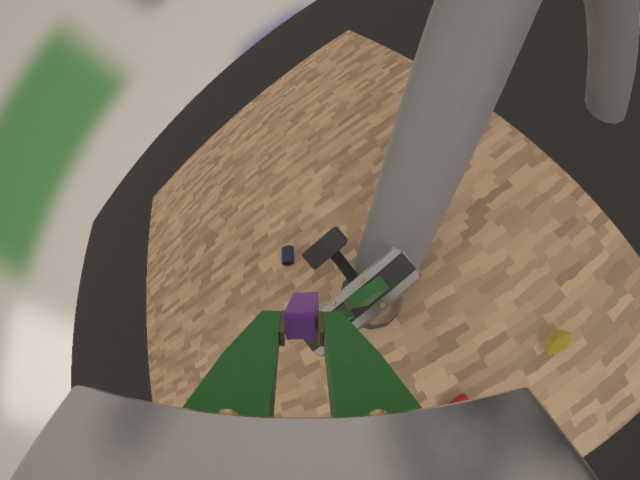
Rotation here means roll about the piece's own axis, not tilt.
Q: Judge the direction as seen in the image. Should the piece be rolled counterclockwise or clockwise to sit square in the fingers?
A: clockwise

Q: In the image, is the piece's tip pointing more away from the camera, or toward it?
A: away
